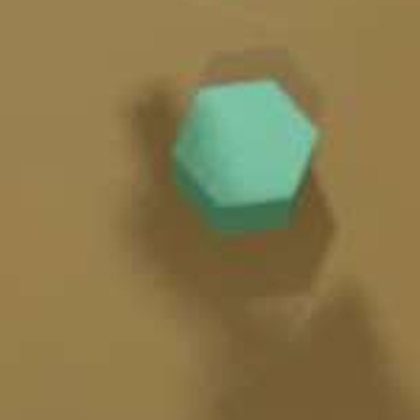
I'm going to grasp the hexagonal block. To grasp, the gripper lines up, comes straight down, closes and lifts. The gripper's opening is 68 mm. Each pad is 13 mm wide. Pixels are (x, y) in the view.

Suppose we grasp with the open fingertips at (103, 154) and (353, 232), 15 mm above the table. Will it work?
Yes
